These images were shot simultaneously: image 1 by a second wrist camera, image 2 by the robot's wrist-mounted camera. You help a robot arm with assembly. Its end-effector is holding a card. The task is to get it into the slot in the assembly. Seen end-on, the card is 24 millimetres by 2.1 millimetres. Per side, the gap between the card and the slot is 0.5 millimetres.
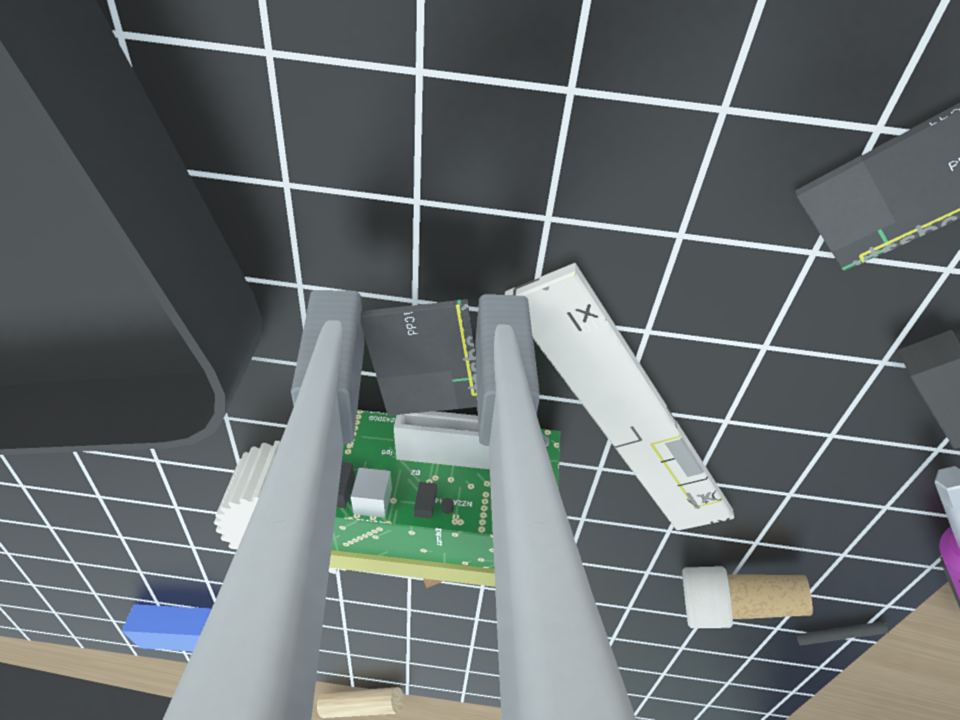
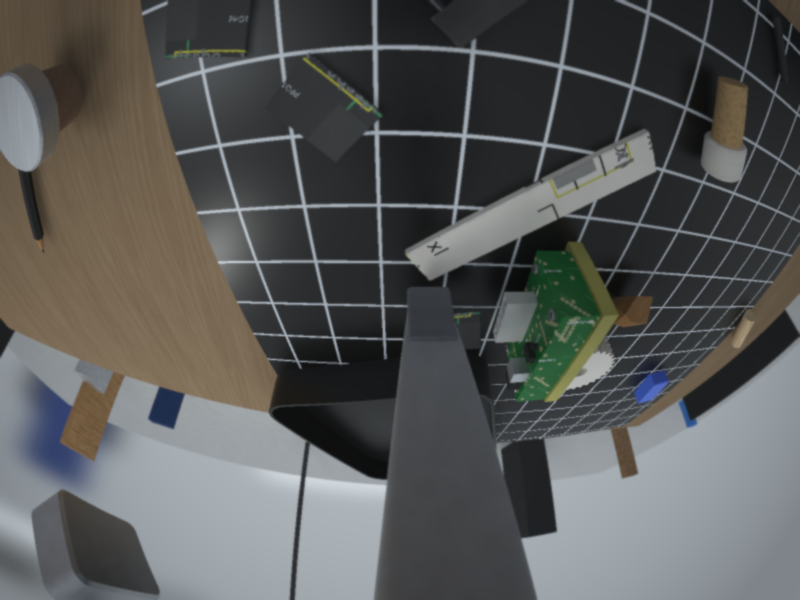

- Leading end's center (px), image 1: (436, 408)
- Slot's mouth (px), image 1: (450, 423)
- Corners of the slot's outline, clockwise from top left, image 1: (404, 413), (498, 423), (497, 432), (401, 422)
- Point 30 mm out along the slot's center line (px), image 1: (450, 340)
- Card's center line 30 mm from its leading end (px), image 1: (414, 314)
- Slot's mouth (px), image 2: (499, 318)
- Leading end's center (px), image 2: (480, 329)
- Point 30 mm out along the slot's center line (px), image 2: (434, 320)
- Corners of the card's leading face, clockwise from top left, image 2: (479, 308), (480, 311), (481, 348), (480, 344)
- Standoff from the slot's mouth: 9 mm
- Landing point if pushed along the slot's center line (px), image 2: (499, 328)
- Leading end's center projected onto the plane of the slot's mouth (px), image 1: (436, 431)
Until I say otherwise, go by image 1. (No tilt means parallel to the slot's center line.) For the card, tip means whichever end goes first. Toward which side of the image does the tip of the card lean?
Right
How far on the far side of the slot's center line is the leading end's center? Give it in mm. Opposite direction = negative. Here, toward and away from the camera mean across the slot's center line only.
-3
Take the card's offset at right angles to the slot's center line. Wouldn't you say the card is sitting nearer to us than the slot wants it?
Yes
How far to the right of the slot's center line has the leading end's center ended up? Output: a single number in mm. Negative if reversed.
-4
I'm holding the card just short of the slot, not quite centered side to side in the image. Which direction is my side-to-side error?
Leftward.
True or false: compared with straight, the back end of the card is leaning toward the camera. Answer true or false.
false
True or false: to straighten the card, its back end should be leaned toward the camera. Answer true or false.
true
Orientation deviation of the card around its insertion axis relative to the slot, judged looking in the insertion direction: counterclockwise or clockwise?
counterclockwise
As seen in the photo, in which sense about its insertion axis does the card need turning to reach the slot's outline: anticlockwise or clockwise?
clockwise
